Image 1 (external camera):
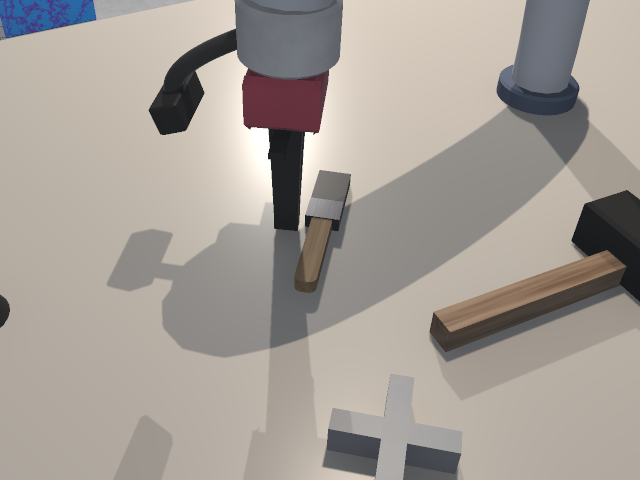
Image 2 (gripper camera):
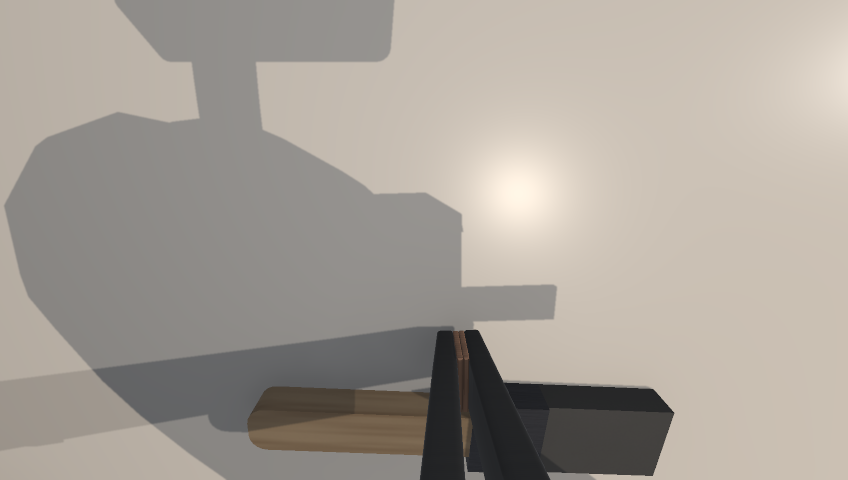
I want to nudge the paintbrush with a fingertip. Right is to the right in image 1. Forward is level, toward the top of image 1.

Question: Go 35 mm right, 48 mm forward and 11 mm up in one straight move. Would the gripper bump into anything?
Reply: Yes.
